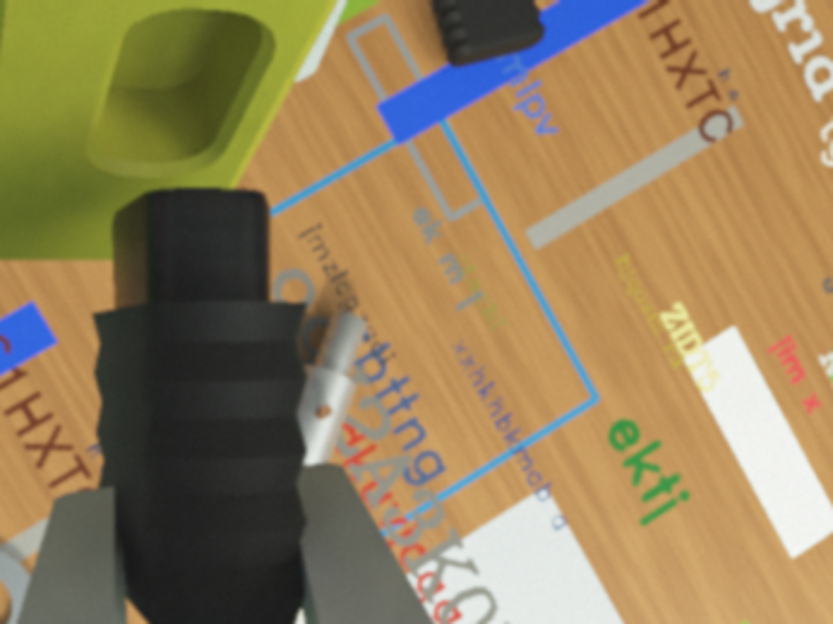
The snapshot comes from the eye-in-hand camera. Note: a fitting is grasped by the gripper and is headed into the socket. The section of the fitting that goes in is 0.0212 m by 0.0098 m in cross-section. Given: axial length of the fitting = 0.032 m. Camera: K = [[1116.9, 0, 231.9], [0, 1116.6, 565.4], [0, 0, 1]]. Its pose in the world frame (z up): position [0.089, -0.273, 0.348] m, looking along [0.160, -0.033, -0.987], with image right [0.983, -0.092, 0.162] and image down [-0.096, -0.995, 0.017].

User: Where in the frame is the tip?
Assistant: (185, 204)
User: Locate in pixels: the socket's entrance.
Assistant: (174, 103)
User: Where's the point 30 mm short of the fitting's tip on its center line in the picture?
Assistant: (192, 567)
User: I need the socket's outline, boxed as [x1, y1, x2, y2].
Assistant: [96, 17, 262, 172]
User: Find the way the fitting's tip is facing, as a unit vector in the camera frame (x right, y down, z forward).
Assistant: [-0.01, -0.98, -0.20]
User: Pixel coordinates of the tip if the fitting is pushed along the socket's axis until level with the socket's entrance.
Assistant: (173, 106)
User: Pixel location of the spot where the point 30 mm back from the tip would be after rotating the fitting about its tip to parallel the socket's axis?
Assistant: (229, 568)
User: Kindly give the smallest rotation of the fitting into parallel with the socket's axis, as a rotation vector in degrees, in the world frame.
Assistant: [-20, 1, 3]
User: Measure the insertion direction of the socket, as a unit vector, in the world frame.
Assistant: [0.00, 0.98, -0.18]
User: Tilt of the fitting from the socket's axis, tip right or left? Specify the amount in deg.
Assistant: right, 6 degrees
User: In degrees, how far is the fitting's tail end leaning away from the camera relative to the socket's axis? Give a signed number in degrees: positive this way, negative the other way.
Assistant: +20
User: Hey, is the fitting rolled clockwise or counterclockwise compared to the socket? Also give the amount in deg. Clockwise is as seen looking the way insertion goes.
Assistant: counterclockwise, 2 degrees
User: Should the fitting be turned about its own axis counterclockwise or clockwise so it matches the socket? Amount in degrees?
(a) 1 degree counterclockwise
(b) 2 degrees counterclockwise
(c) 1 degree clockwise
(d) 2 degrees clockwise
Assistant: d
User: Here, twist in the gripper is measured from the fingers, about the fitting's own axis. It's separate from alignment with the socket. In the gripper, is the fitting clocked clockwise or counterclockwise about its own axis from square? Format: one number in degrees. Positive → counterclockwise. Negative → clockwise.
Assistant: -13
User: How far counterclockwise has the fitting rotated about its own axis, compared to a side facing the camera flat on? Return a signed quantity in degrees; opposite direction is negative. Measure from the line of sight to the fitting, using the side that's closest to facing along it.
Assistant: -13
